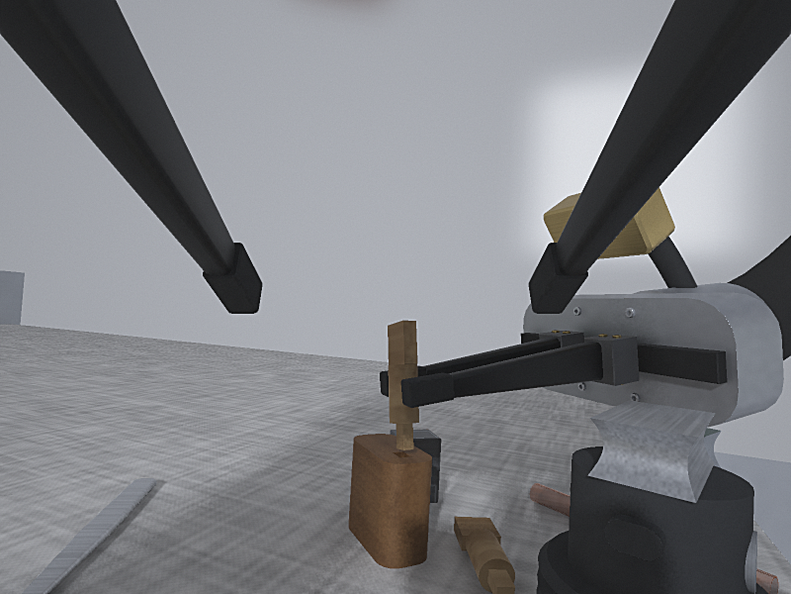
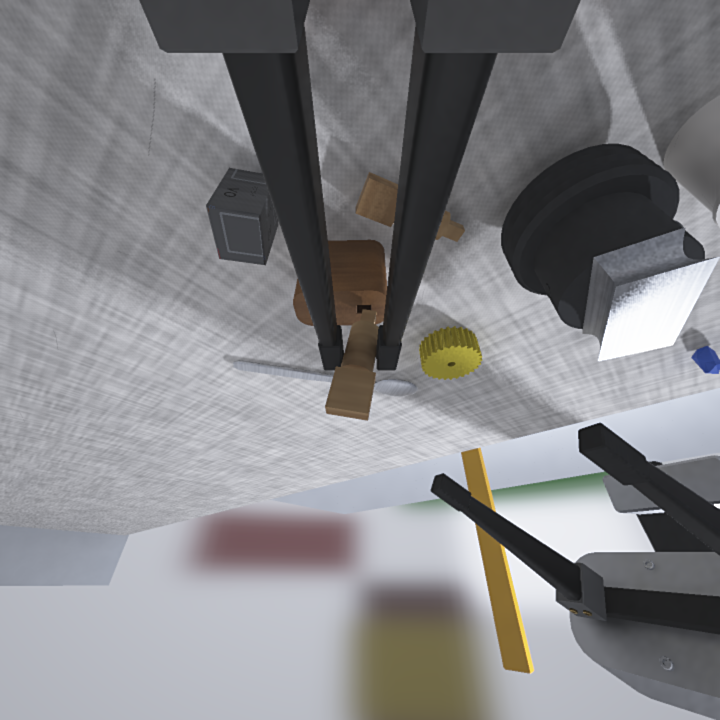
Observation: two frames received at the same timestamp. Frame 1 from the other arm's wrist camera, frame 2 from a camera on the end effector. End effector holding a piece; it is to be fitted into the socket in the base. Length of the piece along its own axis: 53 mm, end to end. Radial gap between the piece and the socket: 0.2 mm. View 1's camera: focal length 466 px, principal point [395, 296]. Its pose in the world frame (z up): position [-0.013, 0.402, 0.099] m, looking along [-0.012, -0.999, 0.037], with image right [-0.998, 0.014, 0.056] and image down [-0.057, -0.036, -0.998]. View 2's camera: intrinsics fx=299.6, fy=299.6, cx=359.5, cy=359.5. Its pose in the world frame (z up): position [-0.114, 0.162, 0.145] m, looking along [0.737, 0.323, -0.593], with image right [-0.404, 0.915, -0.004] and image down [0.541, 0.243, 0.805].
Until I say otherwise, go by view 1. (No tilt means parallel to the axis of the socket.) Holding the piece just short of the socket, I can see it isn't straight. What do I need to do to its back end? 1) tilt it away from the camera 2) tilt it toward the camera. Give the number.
2
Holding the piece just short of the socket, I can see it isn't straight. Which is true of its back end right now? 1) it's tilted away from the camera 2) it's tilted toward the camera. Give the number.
1
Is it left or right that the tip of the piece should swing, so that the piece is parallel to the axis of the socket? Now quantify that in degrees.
5° left
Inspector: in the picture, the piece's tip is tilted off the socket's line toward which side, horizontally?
Right
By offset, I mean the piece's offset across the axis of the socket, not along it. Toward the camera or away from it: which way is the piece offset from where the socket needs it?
Toward
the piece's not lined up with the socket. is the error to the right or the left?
to the right
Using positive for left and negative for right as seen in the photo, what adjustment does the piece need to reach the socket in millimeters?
+1.2 mm
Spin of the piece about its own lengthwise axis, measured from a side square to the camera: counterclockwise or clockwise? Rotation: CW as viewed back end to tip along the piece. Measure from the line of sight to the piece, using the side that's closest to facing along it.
counterclockwise
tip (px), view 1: [405, 449]
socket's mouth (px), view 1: [402, 454]
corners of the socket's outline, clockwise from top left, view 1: [393, 452], [403, 451], [411, 456], [400, 457]
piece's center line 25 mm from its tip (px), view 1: [403, 387]
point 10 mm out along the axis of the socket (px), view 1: [403, 430]
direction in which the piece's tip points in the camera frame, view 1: [0.03, 0.98, -0.19]
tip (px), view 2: [369, 313]
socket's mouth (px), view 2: [364, 309]
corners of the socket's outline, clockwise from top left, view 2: [356, 305], [371, 305], [371, 312], [357, 313]
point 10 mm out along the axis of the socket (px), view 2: [364, 324]
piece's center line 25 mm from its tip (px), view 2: [360, 355]
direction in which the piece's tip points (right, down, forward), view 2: [0.18, -0.80, 0.58]
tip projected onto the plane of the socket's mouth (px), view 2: [369, 309]
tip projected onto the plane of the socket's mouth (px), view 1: [404, 456]
